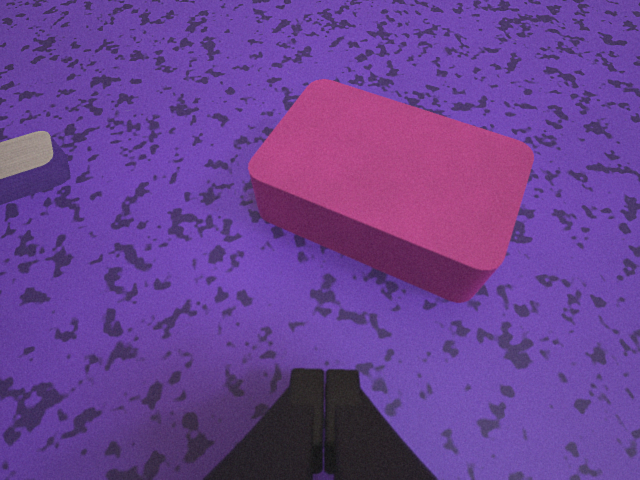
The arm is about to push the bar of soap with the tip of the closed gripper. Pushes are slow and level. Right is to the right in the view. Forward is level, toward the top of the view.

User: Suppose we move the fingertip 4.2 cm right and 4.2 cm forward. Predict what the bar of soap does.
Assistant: It slides, and turns counterclockwise by about 20° (seen from above).

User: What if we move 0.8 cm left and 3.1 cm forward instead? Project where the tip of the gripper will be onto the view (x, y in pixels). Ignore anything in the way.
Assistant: [298, 278]

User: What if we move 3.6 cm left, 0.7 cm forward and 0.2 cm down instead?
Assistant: [195, 359]

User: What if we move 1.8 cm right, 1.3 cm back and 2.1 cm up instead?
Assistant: [413, 426]
